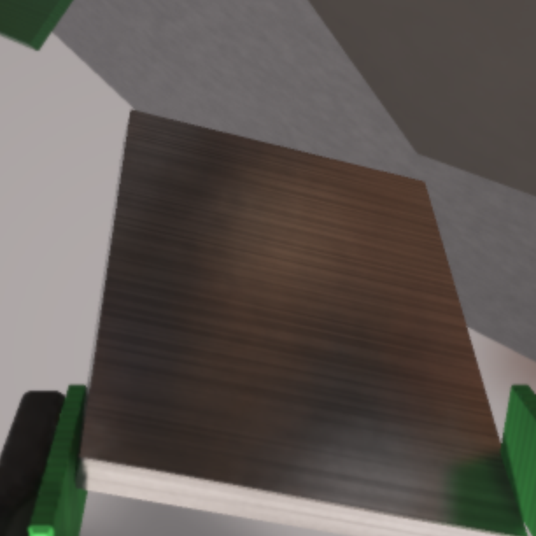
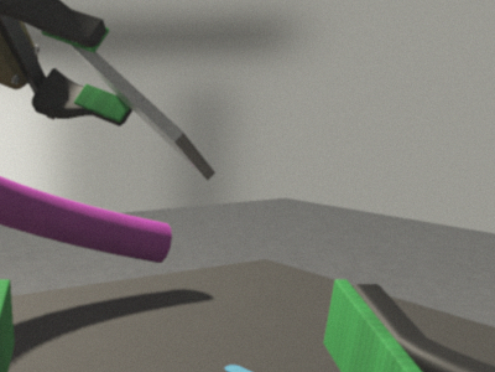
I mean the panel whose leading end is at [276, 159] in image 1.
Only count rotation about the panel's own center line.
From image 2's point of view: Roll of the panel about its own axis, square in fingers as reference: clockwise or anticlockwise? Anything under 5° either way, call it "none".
Anticlockwise
